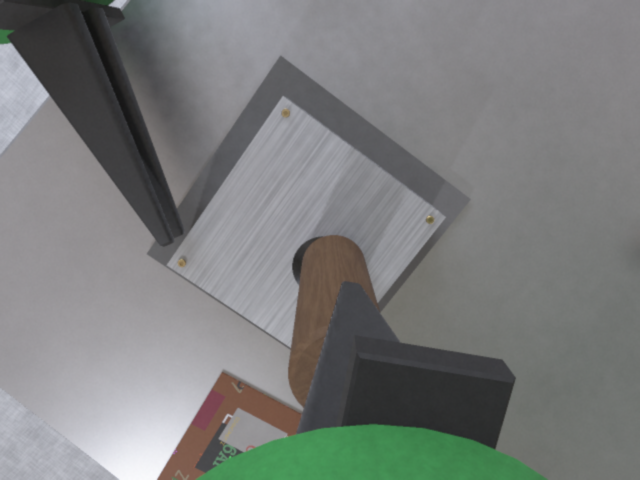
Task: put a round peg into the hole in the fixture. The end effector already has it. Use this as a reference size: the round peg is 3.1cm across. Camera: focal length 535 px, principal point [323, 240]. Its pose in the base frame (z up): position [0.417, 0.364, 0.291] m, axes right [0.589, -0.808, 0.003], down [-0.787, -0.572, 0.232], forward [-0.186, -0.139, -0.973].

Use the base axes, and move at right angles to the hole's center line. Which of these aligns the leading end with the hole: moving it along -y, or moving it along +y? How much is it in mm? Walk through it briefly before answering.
Move right ≈ -5.0 mm, along [0.62, -0.78, 0.00]
Move farther from the camera ≈ 1.1 mm, along [-0.78, -0.62, 0.00]
y: -5.0 × -0.78 + 1.1 × -0.62 = 3.2 mm
=> 3.2 mm +y
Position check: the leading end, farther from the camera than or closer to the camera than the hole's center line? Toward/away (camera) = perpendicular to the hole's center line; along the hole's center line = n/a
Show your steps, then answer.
Leading end at [333, 264], hole at [323, 267]
Gap along the axis ≈ 0.1 mm
Pushed straight in, it lands at [333, 264]
Its miss has a component of 2.1 px closer to the camera
Scale that way ≈ 1.95 px/mm
Offset = 2.1 / 1.95 = 1.1 mm
=> Closer
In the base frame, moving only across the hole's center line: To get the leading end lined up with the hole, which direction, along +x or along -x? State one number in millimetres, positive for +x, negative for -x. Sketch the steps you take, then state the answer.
Move right ≈ -5.0 mm, along [0.62, -0.78, 0.00]
Move farther from the camera ≈ 1.1 mm, along [-0.78, -0.62, 0.00]
x: -5.0 × 0.62 + 1.1 × -0.78 = -4.0 mm
=> -4.0
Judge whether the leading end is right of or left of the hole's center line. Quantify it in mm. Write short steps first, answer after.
Leading end at [333, 264], hole at [323, 267]
Gap along the axis ≈ 0.1 mm
Pushed straight in, it lands at [333, 264]
Its miss has a component of 10.1 px right
Scale that way ≈ 2.03 px/mm
Offset = 10.1 / 2.03 = 5.0 mm
=> 5.0 mm right
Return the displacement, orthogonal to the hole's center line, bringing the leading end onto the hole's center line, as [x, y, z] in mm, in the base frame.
[-3.9, 3.3, 0.0]
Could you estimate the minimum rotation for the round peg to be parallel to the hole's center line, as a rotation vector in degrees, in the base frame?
[0, 0, 0]
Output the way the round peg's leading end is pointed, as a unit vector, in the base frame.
[0.00, 0.00, -1.00]
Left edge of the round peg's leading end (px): [306, 265]
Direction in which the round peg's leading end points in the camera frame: [0.00, -0.23, 0.97]
